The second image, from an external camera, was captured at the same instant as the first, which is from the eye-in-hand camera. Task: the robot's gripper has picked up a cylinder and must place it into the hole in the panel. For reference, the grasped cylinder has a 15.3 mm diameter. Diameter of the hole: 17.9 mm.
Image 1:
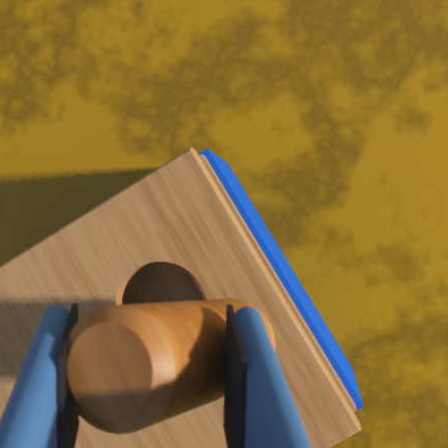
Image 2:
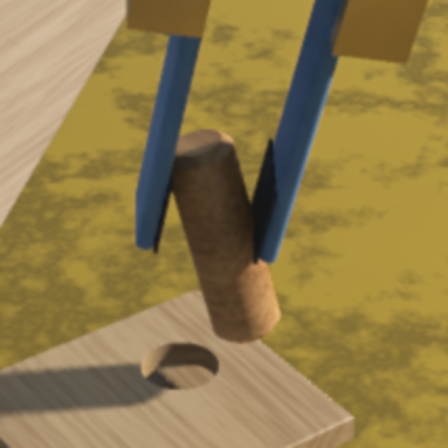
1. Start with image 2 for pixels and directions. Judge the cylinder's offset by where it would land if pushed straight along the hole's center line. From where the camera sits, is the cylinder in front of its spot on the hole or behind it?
in front
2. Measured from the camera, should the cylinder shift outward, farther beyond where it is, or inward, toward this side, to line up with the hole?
Outward
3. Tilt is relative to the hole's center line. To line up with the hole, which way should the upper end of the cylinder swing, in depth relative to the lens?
Toward the lens
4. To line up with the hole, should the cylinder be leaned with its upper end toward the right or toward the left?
Its upper end should be leaned toward the right.
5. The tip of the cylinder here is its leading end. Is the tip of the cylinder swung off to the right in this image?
Yes.
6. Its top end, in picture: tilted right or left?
left
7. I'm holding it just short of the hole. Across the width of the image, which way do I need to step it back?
To the left.
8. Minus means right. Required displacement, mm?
16 mm
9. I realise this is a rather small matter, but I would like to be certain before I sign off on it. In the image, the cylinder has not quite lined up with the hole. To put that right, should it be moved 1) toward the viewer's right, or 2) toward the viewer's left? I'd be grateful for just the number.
2
